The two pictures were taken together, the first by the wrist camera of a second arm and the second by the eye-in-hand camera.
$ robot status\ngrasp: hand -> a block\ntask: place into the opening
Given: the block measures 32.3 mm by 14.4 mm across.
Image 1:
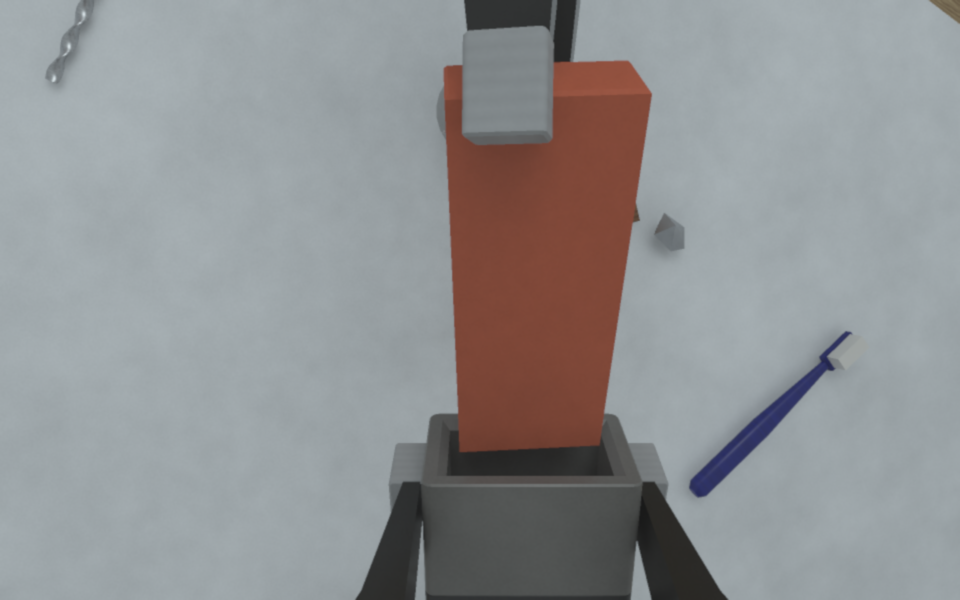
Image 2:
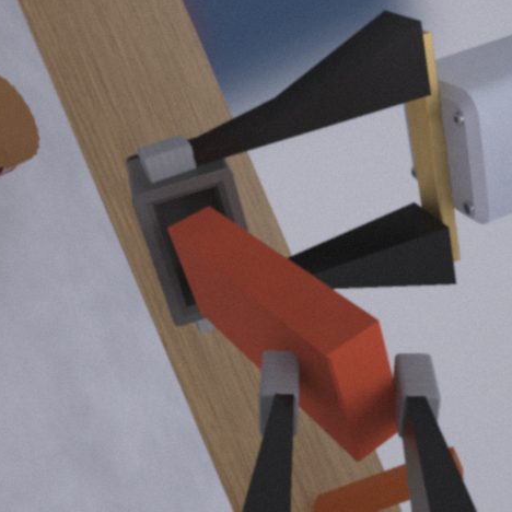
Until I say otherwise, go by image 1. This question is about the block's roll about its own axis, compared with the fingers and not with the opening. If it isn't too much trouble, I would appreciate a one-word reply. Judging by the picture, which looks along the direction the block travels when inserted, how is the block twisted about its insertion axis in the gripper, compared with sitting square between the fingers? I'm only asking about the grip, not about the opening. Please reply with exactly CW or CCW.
CCW
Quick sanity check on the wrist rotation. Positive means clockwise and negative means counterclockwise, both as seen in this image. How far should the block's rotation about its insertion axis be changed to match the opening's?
3°
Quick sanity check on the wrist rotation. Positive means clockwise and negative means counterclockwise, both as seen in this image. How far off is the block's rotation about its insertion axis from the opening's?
-3°
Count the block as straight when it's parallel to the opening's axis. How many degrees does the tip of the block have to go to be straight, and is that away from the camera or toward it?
17°, toward the camera
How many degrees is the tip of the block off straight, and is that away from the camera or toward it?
17°, away from the camera
